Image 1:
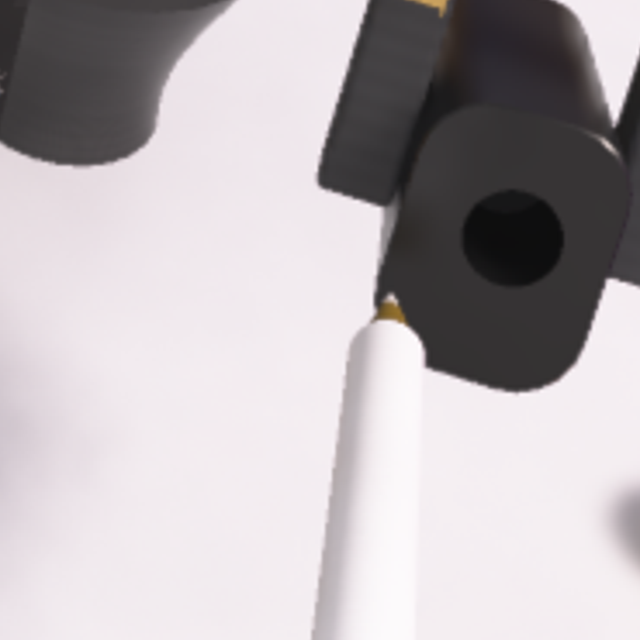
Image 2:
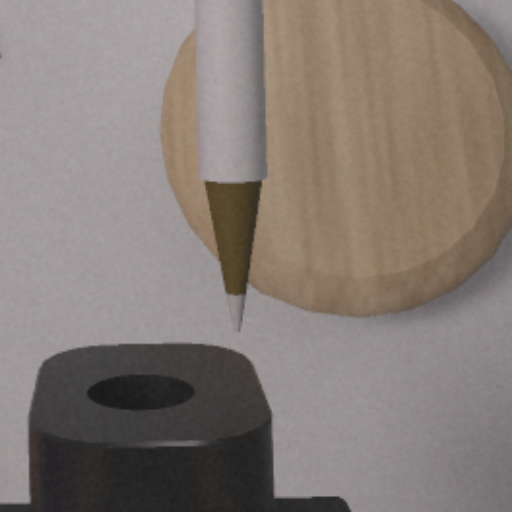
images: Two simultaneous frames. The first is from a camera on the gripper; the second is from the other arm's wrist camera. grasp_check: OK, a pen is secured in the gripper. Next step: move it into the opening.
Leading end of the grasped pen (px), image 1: [390, 297]
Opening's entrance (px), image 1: [512, 238]
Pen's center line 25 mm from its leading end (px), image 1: [383, 385]
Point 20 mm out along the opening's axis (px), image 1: [518, 302]
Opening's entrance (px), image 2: [140, 391]
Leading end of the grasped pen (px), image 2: [237, 331]
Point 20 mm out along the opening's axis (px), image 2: [136, 200]
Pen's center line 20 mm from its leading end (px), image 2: [232, 154]
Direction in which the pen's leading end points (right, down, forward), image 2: [0.02, 1.00, -0.01]
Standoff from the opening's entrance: 3 mm
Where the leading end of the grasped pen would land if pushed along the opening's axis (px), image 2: [237, 361]
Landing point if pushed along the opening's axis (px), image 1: [391, 286]
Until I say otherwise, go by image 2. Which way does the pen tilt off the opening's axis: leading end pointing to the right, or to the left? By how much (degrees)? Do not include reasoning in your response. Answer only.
0°
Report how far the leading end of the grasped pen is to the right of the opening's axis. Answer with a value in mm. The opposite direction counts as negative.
11
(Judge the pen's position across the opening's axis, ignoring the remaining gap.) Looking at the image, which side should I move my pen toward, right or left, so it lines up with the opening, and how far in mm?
Left, 11 mm
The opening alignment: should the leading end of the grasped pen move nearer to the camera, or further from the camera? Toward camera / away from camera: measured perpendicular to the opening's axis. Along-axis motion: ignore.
Nearer
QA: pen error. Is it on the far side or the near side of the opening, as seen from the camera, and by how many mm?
Far side, 10 mm
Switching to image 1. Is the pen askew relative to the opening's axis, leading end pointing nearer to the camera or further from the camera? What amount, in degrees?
0°
